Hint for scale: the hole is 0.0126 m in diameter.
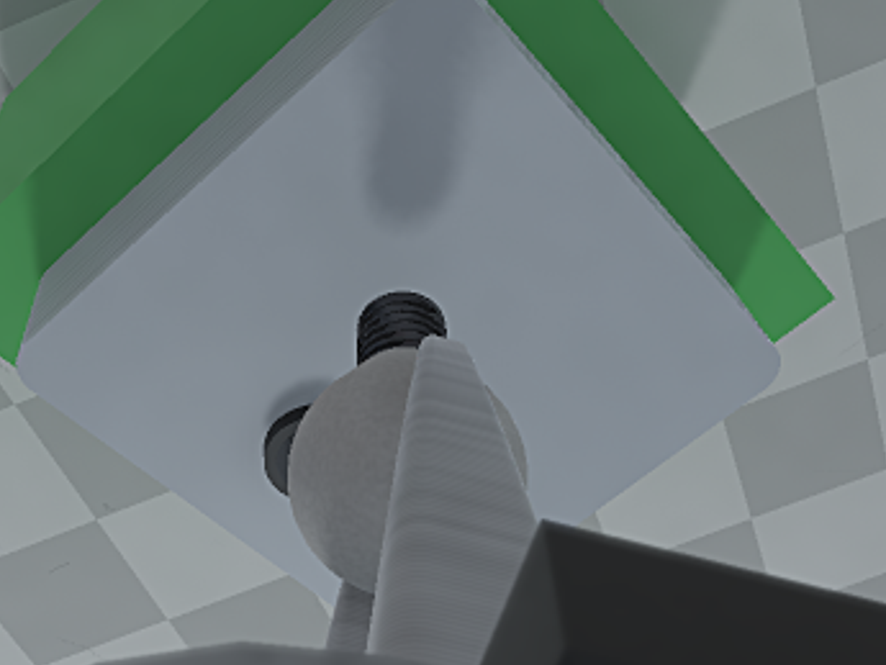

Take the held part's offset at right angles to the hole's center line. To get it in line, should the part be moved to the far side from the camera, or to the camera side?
To the far side from the camera, 25.8 mm.
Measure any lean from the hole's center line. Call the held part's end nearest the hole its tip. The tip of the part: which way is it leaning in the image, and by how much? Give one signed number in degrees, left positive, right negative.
-6°
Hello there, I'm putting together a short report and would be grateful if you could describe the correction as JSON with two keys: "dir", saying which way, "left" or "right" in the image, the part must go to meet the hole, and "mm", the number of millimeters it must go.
{"dir": "left", "mm": 14.2}
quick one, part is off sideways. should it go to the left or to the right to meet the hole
to the left
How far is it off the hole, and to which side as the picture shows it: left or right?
14.2 mm to the right
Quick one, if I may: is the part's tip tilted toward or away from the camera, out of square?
Toward
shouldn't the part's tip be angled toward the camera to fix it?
no
